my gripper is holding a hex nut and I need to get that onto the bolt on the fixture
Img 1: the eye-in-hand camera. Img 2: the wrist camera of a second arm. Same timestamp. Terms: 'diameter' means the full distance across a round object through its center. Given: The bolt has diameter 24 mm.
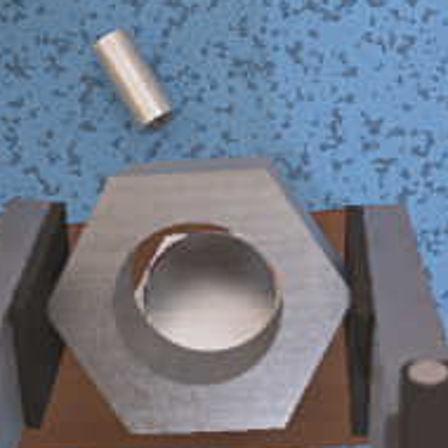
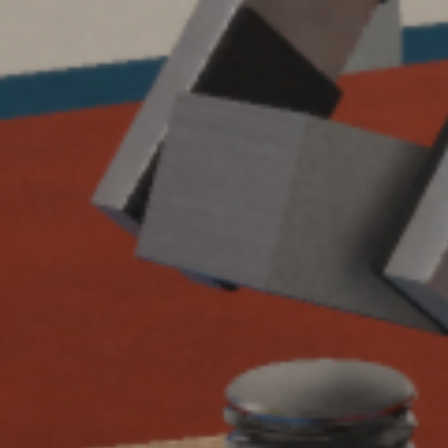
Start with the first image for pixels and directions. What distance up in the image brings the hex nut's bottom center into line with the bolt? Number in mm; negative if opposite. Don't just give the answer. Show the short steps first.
Bottom at (207, 277), bolt at (211, 296)
Gap along the axis ≈ 10.8 mm
Pushed straight on, it lands at (211, 287)
Its miss has a component of 8.4 px up in the image
Scale that way ≈ 5.81 px/mm
Offset = 8.4 / 5.81 = 1.4 mm
Final answer: -1.4
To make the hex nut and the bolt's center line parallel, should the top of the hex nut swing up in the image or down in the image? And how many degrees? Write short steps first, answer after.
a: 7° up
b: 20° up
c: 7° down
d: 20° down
Bottom at (207, 277)
20 mm back along its center line: (197, 304)
If it were straight, that would be at (198, 256)
The difference has a component of 47.5 px down in the image
At about 6.82 px/mm, that's 47.5 / 6.82 = 7.0 mm
Its top leans asin(7.0 / 20) = 20° that way, so its bottom points up in the image
Final answer: b
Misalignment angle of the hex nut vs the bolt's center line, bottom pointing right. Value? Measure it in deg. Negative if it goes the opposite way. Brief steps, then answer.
Bottom at (207, 277)
20 mm back along its center line: (197, 304)
If it were straight, that would be at (198, 256)
The difference has a component of 0.7 px left
At about 7.0 px/mm, that's 0.7 / 7.0 = 0.1 mm
Its top leans asin(0.1 / 20) = 0° that way
Final answer: 0
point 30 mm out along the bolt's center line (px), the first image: (198, 267)
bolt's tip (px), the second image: (319, 384)
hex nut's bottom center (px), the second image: (308, 299)
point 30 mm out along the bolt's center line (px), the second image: (313, 142)
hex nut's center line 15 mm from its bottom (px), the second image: (338, 179)
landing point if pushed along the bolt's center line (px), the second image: (310, 386)
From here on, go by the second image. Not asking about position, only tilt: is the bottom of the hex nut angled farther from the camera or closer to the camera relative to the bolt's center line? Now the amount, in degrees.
14° closer
